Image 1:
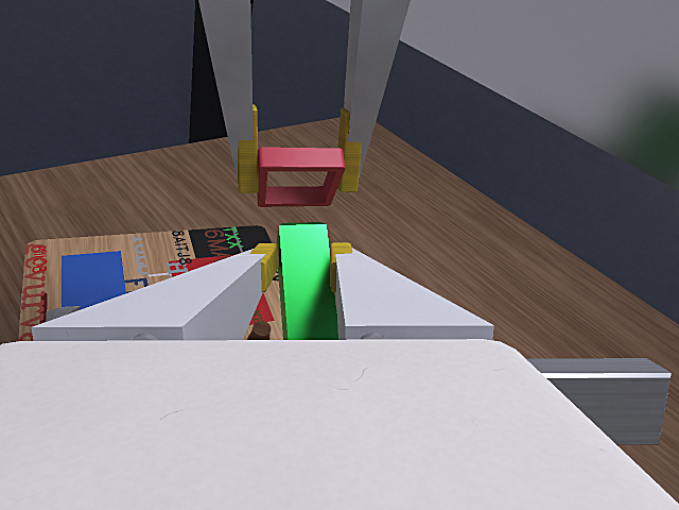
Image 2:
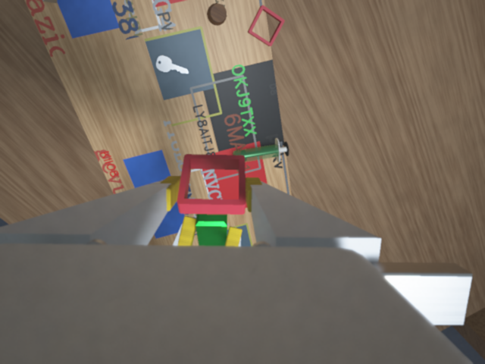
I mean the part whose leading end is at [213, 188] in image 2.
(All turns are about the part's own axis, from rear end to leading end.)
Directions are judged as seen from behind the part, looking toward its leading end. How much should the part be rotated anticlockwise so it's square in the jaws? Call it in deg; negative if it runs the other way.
0

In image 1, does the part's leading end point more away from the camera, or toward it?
Toward
